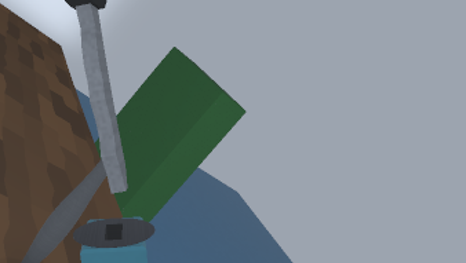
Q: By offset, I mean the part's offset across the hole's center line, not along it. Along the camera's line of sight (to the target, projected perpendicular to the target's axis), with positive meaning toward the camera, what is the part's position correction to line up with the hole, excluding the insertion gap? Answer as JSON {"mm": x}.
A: {"mm": -1.0}

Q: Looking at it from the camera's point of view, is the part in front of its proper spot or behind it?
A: front

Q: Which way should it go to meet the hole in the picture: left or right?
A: Left

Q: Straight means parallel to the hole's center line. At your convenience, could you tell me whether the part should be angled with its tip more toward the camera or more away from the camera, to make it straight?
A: Away

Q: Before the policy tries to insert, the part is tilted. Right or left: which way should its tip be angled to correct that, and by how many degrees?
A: Left, 8 degrees

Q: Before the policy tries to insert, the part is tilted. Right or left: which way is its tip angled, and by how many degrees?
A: Right, 8 degrees
